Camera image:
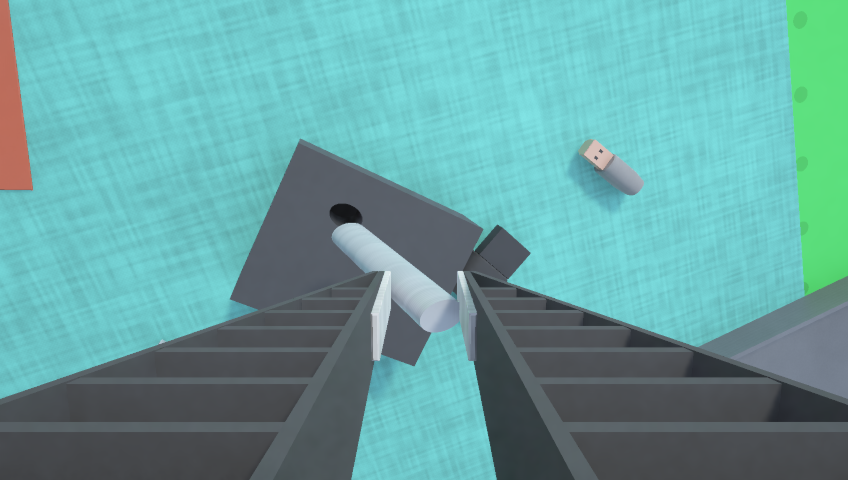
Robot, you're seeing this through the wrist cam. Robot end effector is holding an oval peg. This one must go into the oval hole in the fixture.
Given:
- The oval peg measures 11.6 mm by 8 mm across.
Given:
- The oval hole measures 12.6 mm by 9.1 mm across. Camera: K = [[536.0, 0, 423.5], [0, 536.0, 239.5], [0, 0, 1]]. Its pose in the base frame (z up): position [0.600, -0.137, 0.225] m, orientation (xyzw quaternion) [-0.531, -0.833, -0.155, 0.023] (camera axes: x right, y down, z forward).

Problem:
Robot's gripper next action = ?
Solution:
Tilt the oval peg's rear end 17 degrees to the left and 7 degrees toward the top of the picture, pivoting on its tip. Twist it 26 degrees clockwise, as seen from its rear end. Shift the oval peg 0.9 mm to the right. Then slide it straight in.
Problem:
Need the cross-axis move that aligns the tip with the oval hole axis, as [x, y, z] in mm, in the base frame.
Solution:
[-0.7, 0.6, 0.0]
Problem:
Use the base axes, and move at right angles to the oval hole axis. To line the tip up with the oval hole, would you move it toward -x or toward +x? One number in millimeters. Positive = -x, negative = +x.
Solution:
0.7
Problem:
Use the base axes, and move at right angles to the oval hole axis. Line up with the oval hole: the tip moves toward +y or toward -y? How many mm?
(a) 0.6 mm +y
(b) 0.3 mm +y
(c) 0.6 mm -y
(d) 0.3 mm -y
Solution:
a
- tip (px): [349, 235]
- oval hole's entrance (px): [346, 216]
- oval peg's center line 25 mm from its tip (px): [381, 263]
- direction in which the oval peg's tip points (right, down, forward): [-0.48, -0.32, 0.82]
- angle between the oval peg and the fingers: 31 degrees
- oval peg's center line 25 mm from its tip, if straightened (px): [355, 255]
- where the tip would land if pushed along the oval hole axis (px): [343, 217]
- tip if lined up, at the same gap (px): [351, 233]
